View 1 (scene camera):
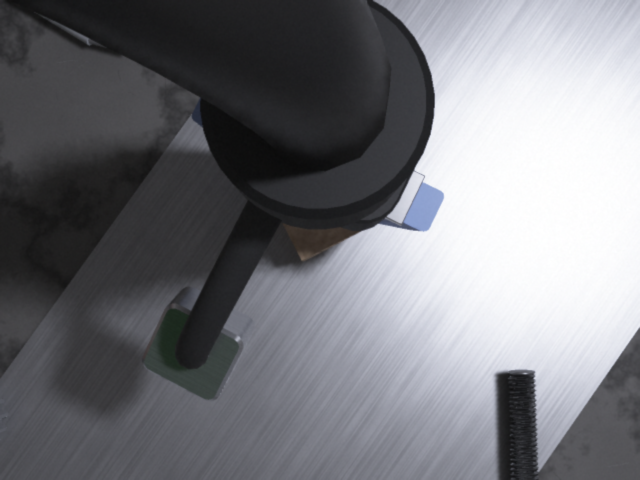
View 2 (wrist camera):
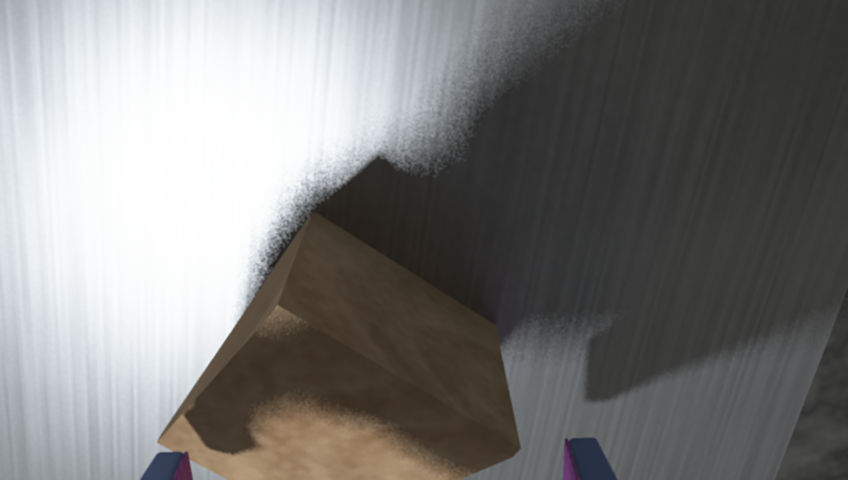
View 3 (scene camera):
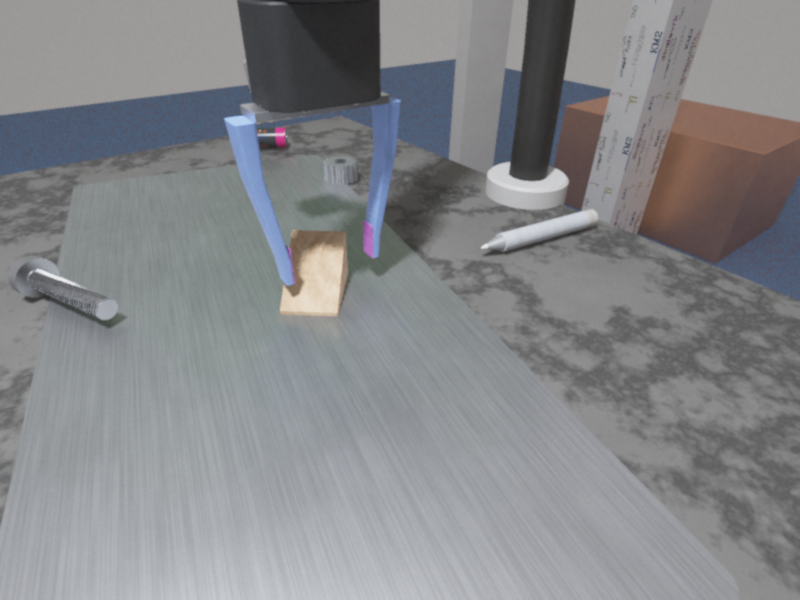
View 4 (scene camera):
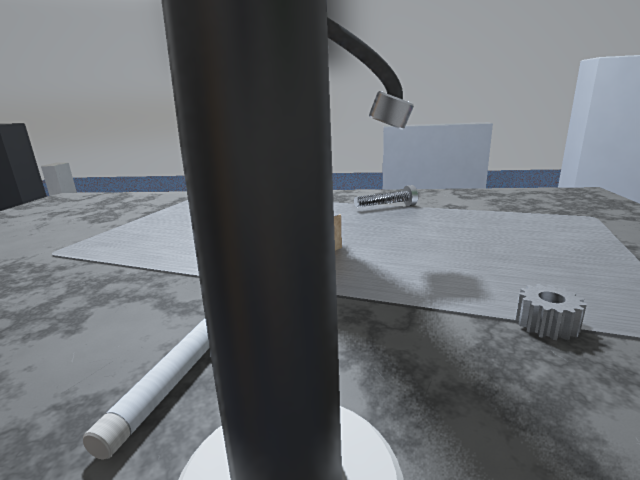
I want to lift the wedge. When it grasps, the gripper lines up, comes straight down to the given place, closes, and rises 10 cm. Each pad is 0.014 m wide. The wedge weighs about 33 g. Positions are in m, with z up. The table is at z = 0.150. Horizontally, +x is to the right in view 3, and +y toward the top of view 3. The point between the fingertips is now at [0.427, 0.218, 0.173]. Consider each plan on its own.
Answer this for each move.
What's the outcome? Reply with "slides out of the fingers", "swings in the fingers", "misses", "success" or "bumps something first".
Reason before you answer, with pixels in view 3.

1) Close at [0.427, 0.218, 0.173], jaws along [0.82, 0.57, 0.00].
Open fingertips: [291, 279] and [368, 254]
Their height above the table: 0.023 m
Way in: clear.
The fingers overlap it by 0.008 m from their tips.
They meet a corner or a slope.
That's too steep for friction to hold.
Answer: slides out of the fingers

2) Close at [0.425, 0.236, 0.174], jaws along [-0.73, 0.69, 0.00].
Open fingertips: [304, 239] and [358, 268]
Their height above the table: 0.024 m
Way in: clear.
The fingers overlap it by 0.014 m from their tips.
They meet a corner or a slope.
That's too steep for friction to hold.
Answer: slides out of the fingers
